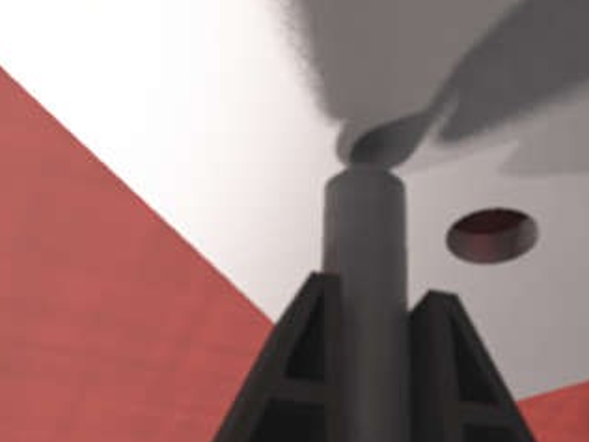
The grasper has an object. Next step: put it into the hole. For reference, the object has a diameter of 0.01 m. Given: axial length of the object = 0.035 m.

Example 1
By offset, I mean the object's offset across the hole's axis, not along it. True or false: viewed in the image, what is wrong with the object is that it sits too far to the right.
False
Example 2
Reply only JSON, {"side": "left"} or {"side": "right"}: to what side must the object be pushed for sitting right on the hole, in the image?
{"side": "right"}
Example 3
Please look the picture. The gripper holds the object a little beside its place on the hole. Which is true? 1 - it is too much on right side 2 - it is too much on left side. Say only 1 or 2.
2
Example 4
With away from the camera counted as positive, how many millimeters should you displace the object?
18.0 mm
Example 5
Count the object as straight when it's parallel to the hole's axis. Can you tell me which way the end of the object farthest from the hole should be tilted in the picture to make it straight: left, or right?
Right
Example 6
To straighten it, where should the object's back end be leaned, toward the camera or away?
It should be leaned toward the camera.
